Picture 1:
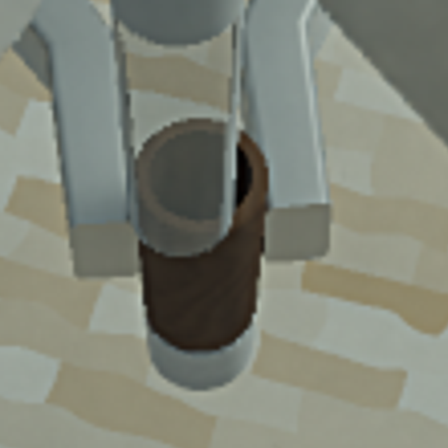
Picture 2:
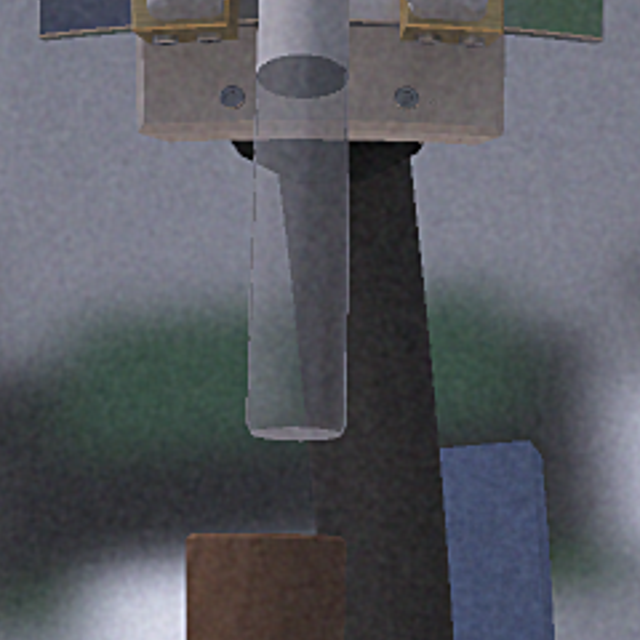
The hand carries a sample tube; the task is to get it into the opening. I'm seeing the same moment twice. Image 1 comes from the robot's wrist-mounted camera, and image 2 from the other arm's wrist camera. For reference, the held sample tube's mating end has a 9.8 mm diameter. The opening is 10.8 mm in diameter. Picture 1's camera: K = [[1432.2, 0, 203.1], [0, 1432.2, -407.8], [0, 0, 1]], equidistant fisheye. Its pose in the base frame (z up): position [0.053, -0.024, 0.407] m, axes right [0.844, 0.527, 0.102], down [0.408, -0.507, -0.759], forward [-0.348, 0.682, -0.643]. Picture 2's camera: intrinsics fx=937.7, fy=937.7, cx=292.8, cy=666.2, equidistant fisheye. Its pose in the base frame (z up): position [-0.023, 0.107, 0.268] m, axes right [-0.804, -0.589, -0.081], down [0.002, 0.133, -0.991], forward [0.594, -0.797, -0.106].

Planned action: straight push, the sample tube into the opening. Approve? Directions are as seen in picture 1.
Not yet. Move the sample tube 1.9 mm right and 9.4 mm farther from the camera. Then push it straight in.
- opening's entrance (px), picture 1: (200, 175)
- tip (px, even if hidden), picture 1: (181, 214)
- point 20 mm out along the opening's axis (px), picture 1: (200, 81)
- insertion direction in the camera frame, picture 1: [0.00, 0.76, 0.65]
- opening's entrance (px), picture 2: (266, 535)
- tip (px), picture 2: (296, 434)
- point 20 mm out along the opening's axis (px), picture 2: (270, 316)
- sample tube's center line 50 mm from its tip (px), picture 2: (303, 8)
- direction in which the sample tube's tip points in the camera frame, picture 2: [-0.02, 1.00, 0.10]
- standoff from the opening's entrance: 10.4 mm
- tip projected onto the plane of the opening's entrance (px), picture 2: (294, 538)
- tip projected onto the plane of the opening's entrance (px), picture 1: (182, 255)
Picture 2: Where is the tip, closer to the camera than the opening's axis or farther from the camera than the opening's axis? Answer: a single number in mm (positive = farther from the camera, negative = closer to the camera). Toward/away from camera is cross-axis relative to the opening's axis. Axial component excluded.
9.2
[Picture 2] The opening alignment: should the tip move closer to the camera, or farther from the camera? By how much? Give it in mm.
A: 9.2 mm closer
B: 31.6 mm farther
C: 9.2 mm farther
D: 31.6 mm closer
A
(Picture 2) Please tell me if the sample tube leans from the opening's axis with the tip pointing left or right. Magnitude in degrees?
0°
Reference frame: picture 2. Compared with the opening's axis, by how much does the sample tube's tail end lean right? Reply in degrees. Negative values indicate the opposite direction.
0
